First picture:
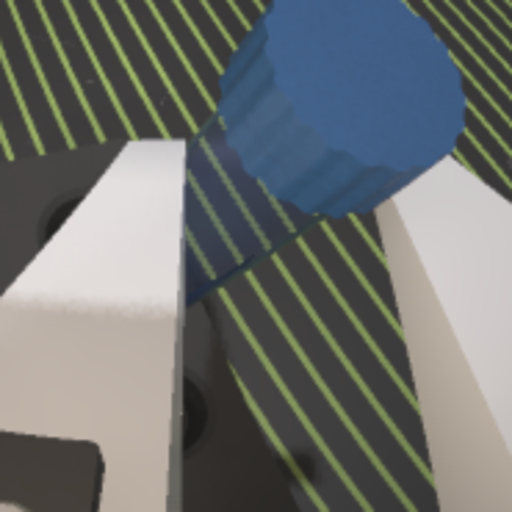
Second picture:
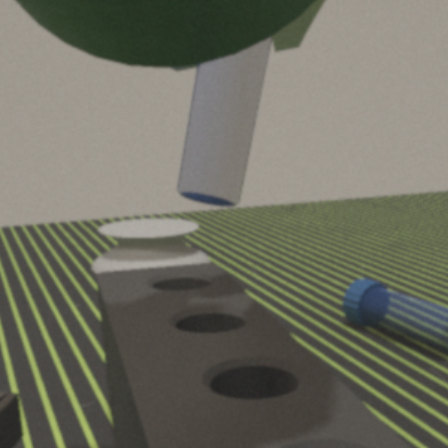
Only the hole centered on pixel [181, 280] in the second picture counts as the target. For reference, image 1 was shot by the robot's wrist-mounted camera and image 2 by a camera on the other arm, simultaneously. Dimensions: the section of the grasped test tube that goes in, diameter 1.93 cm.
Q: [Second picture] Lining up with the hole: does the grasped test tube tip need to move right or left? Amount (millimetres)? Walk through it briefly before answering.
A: Leading end at (207, 199), hole at (181, 280)
Gap along the axis ≈ 29.9 mm
Pushed straight in, it lands at (211, 293)
Its miss has a component of 29.5 px right
Scale that way ≈ 3.04 px/mm
Offset = 29.5 / 3.04 = 9.7 mm
Answer: 9.7 mm left

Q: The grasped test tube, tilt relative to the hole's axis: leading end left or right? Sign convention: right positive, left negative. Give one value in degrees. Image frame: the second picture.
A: -13

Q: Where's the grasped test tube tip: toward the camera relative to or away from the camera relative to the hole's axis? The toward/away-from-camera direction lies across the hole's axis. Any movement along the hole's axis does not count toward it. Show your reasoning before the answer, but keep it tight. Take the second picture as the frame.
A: The second picture: leading end at (207, 199), hole at (181, 280)
The first picture: leading end at (160, 260), hole at (90, 234)
Let g be the gap along the axis, d the offset away from the second picture's camera, and s the offset to the right in the second picture
s ≈ 9.7 mm
In the second picture it looks 24.4 mm out along the axis: 0.96 g + 0.27 d - 0.01 s = 24.4
In the first picture it looks -3.9 mm out along the axis: 0.33 g + 0.93 d + 0.14 s = -3.9
Solving: g = 30.1 mm, d = -16.3 mm
Answer: Toward
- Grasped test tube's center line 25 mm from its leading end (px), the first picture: (218, 211)
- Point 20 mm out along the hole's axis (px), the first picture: (93, 201)
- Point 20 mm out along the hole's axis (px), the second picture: (178, 222)
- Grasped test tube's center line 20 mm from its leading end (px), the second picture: (220, 132)
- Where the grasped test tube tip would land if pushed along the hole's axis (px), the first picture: (145, 300)
